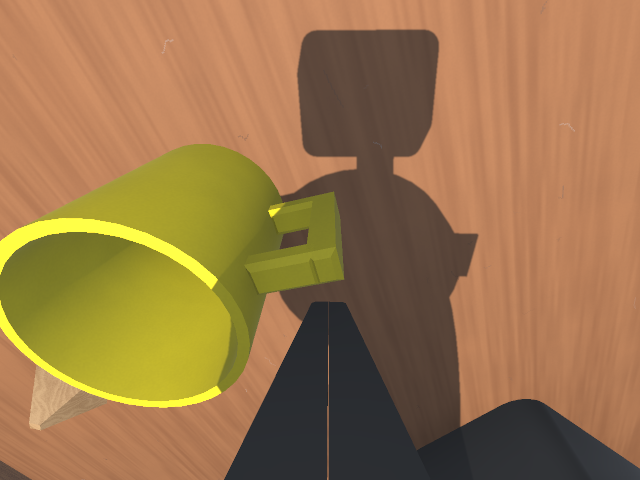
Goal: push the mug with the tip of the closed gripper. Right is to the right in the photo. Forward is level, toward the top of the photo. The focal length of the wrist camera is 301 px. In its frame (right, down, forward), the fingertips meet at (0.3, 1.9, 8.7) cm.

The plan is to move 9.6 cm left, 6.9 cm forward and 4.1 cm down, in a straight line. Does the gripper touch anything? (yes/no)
yes

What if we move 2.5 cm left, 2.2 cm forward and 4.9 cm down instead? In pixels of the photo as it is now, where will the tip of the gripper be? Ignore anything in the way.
(267, 179)

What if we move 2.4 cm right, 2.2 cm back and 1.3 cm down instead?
(393, 328)

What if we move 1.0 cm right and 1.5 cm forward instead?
(366, 264)

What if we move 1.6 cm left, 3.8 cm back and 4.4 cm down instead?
(293, 303)

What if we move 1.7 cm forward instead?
(329, 255)

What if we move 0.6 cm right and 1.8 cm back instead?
(346, 349)

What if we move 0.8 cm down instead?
(328, 287)
